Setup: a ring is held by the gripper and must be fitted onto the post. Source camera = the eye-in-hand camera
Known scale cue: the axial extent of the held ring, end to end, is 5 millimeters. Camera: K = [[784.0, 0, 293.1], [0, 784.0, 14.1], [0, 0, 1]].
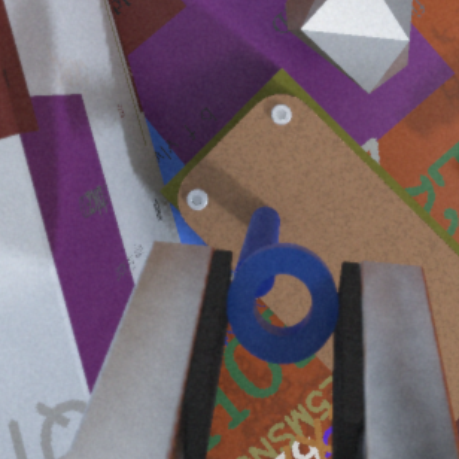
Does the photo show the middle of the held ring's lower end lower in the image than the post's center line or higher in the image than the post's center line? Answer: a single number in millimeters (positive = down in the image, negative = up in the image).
-0.1
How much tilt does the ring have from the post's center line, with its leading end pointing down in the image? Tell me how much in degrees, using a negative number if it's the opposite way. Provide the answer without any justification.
+4.2
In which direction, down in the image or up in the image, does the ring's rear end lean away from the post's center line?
up
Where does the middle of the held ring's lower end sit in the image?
(283,297)
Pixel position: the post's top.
(254,276)
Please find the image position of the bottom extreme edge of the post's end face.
(254,298)
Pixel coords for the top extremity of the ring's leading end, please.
(283,242)
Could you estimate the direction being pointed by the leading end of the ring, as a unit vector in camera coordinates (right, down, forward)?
[0.01, 0.16, 0.99]
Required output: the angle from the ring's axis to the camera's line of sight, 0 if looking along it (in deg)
10.5 degrees
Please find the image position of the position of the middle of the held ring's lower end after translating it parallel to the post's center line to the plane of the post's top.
(284,276)
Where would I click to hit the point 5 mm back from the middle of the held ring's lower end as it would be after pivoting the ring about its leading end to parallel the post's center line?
(283,307)
